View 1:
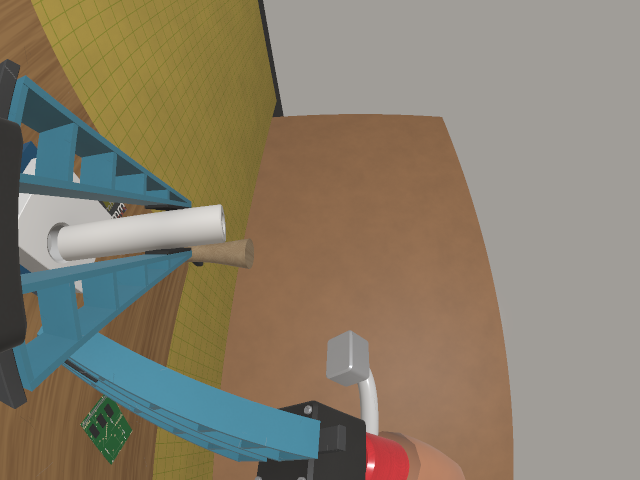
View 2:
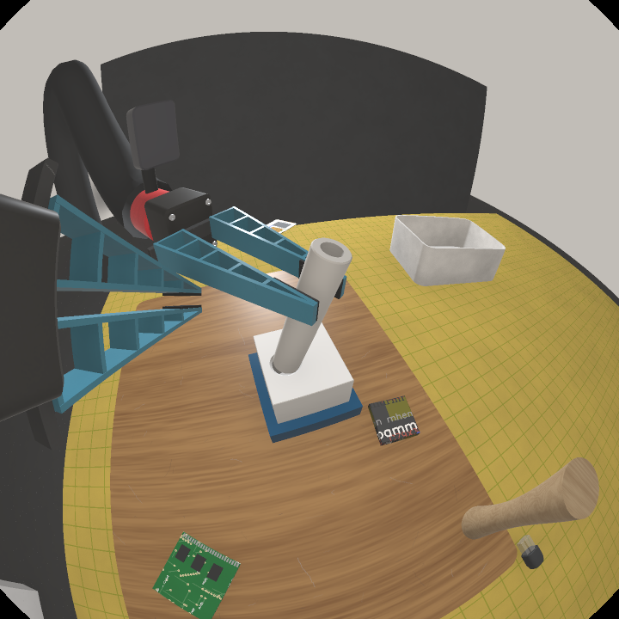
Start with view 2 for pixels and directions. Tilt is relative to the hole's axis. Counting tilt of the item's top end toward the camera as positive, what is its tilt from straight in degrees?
8°
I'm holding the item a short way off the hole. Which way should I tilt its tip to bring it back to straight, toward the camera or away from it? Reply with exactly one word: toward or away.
toward
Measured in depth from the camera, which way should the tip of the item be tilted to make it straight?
Toward the camera
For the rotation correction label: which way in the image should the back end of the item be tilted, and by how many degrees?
Left, 15°
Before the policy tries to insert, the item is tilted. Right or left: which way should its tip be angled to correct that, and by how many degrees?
Right, 15 degrees
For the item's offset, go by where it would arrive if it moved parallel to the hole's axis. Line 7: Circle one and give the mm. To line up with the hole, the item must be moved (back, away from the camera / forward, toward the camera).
Back, away from the camera, 2 mm
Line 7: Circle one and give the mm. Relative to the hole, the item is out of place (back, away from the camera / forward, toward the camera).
Forward, toward the camera, 2 mm
